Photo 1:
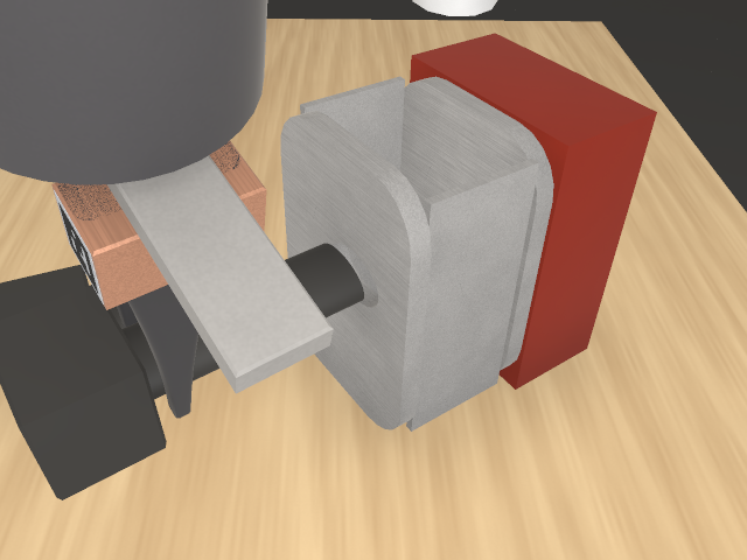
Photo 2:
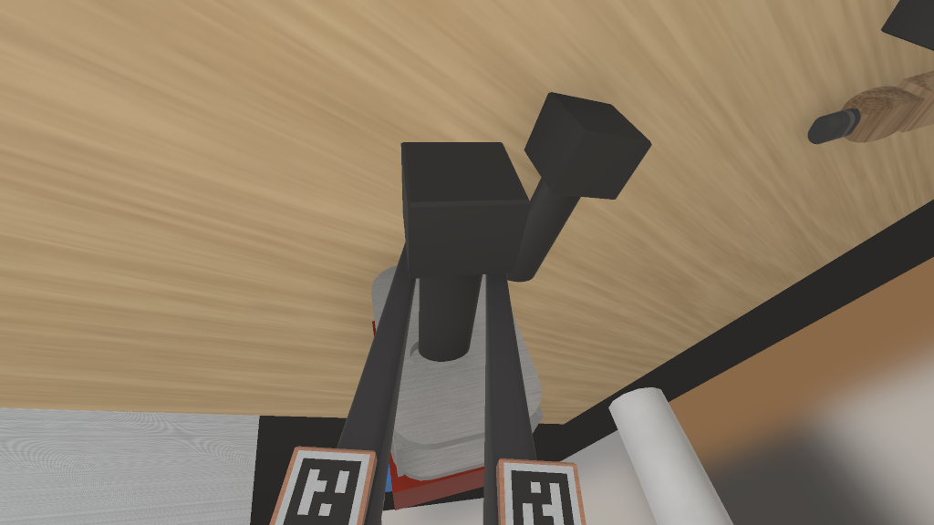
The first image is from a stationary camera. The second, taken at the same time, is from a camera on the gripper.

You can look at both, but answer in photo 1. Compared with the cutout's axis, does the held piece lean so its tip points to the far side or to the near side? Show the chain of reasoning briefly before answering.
If it were straight, the held piece would be seen about 65° from end-on
It's seen about 67° from end-on
Its rear end leans 67 - 65 = 2° to the far side, so its tip points to the near side
Answer: near side
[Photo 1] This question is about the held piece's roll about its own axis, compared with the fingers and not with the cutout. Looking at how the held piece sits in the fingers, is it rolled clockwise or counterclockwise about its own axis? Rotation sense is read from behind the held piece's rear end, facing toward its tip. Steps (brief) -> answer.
Across its tip, its midline runs from (321, 249) to (363, 295)
Square in the fingers, that would run from (321, 244) to (363, 300)
So it's rolled about 11° counterclockwise
Answer: counterclockwise
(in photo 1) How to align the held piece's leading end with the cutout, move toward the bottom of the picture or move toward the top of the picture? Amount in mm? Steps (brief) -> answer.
Tip at (342, 271), cutout at (352, 274)
Gap along the axis ≈ 2.5 mm
Pushed straight in, it lands at (348, 269)
Its miss has a component of 6.4 px toward the top of the picture
Scale that way ≈ 3.05 px/mm
Offset = 6.4 / 3.05 = 2.1 mm
Answer: down, 2.1 mm
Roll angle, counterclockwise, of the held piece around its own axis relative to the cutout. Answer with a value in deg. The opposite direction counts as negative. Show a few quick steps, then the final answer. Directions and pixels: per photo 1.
Across its tip, its midline runs from (321, 249) to (363, 295)
Matched to the cutout, that would run from (321, 251) to (364, 293)
So it's rolled about 5° clockwise
Answer: -5
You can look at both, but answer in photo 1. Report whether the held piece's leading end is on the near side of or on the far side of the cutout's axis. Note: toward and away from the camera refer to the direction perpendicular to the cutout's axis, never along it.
far side
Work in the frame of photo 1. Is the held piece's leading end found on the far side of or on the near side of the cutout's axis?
far side
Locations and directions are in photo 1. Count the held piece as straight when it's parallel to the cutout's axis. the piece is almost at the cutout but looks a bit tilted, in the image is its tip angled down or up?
its tip is angled up.
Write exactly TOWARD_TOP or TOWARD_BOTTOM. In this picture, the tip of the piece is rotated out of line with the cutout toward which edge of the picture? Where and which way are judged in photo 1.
TOWARD_TOP
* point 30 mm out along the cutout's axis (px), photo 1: (271, 308)
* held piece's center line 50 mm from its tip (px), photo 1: (201, 335)
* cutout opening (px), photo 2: (438, 350)
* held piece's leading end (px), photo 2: (444, 347)
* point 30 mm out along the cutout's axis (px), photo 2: (442, 316)
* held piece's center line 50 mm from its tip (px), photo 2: (450, 280)
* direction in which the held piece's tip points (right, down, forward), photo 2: [-0.09, 0.71, 0.70]
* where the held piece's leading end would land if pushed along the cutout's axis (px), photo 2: (443, 350)
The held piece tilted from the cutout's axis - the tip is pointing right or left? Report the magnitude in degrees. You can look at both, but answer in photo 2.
right, 1 degree
